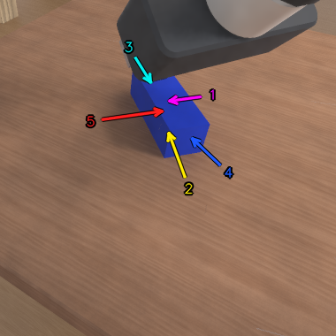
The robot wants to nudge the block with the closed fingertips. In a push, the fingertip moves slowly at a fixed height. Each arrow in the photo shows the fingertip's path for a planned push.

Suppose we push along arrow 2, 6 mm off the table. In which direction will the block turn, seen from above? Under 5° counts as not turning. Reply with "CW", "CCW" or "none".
none
